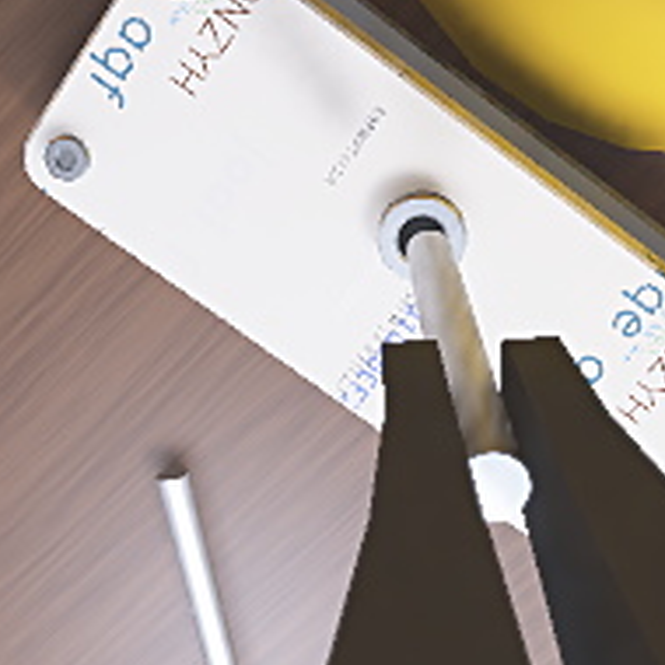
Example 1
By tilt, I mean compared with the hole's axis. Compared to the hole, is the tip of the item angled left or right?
Left.

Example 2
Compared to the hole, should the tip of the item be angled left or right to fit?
Right.

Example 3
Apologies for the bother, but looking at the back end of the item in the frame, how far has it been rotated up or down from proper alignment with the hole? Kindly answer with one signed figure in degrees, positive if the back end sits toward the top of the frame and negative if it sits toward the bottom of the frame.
-5°

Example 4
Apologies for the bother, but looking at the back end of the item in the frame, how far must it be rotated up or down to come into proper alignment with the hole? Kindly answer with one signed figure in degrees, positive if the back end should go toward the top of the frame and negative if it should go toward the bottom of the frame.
+5°

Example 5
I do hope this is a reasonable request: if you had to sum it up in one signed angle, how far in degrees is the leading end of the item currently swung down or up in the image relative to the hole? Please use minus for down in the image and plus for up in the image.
+5°

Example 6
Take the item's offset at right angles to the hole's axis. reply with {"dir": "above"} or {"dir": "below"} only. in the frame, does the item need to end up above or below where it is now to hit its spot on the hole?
{"dir": "below"}

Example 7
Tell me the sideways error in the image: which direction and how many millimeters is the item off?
Right, 1.0 mm

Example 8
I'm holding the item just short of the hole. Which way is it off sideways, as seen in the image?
Right.

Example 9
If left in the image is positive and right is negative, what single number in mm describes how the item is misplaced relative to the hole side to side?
-1.0 mm
